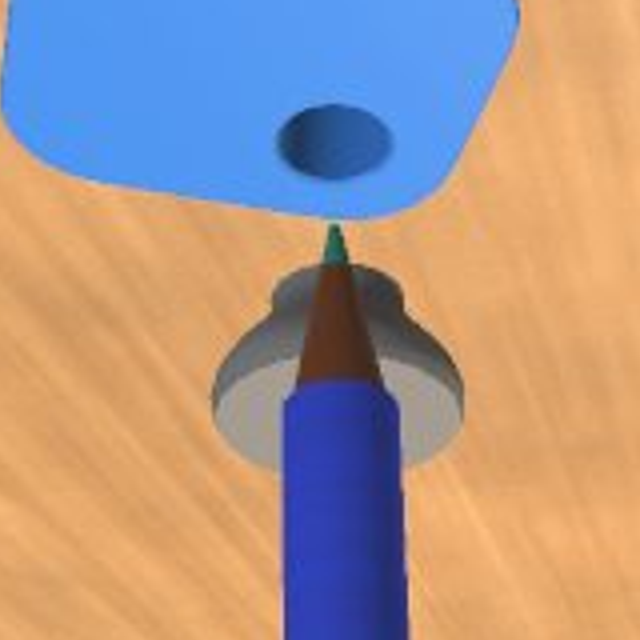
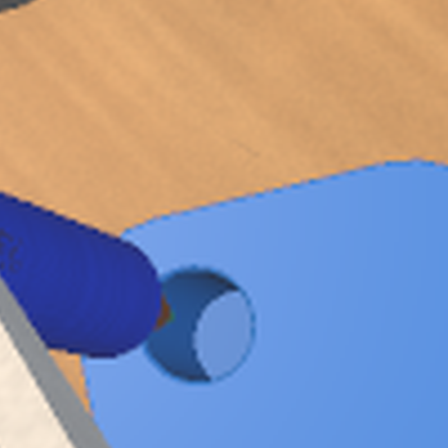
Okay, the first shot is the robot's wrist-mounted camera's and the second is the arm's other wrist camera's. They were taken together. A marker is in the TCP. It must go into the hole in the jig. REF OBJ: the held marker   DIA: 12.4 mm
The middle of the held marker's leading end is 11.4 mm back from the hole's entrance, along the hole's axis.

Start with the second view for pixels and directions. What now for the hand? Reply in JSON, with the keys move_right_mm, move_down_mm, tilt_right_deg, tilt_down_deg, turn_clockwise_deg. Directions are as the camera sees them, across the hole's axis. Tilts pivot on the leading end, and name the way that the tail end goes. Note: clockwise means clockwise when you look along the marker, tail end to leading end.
{"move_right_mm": 0.0, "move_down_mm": 0.0, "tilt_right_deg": 1, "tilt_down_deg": 0, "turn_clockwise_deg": 0}
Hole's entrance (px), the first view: [334, 146]
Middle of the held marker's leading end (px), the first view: [334, 227]
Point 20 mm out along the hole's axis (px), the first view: [334, 291]
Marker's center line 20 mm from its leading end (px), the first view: [339, 382]
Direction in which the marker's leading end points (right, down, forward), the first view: [-0.03, -0.90, 0.43]
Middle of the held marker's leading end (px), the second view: [169, 316]
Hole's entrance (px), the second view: [195, 324]
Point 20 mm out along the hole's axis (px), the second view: [148, 309]
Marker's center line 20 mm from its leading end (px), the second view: [112, 299]
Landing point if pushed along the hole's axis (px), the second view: [195, 325]
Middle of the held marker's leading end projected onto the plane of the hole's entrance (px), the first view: [334, 146]
